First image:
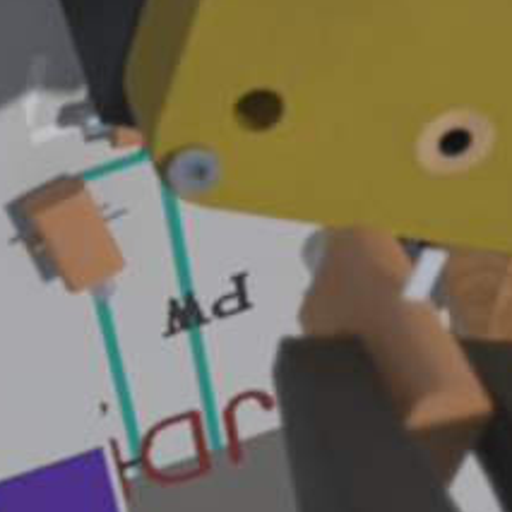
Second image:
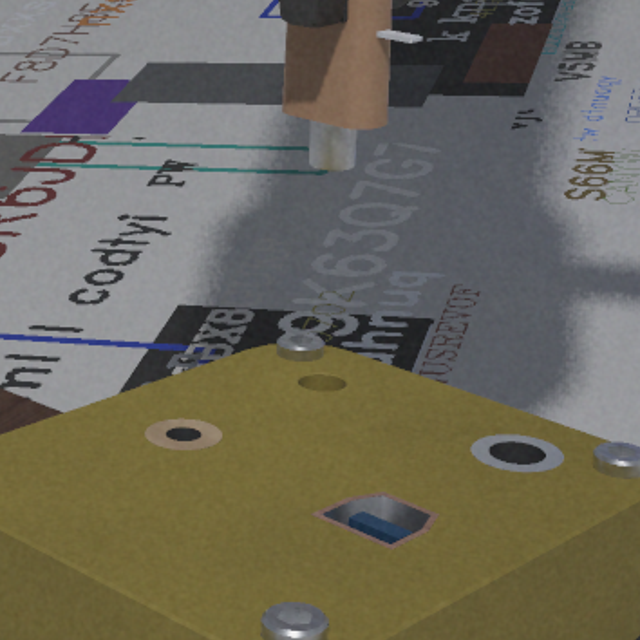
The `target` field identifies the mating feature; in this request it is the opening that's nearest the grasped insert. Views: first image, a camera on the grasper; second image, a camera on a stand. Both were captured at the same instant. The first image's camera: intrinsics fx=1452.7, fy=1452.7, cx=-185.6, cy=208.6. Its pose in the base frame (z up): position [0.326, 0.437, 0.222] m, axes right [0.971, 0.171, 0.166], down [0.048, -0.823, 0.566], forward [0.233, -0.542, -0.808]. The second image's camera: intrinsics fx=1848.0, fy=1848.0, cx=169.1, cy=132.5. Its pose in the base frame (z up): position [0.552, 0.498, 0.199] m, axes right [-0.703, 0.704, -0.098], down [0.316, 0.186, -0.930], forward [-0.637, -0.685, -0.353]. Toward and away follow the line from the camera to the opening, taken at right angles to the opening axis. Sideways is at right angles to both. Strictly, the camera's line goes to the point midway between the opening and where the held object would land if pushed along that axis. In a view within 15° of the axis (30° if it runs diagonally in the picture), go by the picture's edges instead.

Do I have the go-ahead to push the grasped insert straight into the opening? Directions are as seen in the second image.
Yes. It's lined up and straight, so guide it straight in.
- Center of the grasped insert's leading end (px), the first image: (328, 247)
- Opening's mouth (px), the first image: (258, 111)
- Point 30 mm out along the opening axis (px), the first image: (339, 269)
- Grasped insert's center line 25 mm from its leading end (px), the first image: (419, 423)
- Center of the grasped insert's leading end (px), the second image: (332, 165)
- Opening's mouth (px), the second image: (322, 382)
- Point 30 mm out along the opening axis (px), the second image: (333, 133)
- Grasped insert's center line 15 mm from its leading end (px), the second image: (337, 35)
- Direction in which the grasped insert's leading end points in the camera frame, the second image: [-0.02, 0.97, 0.24]
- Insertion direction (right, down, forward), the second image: [-0.02, 0.97, 0.24]
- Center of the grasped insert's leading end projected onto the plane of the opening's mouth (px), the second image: (322, 382)
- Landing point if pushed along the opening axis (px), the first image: (258, 111)
